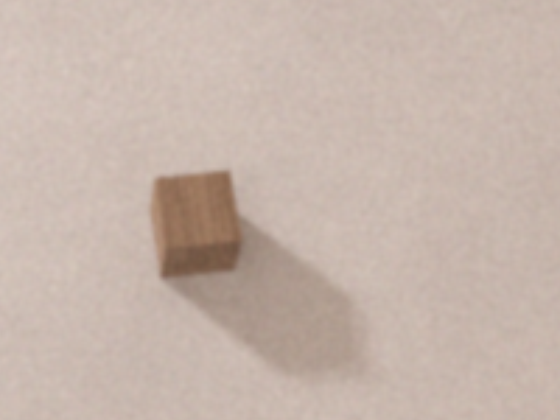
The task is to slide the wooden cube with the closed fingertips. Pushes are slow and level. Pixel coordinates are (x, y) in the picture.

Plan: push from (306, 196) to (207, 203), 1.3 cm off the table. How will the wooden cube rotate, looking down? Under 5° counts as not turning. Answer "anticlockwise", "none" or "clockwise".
anticlockwise
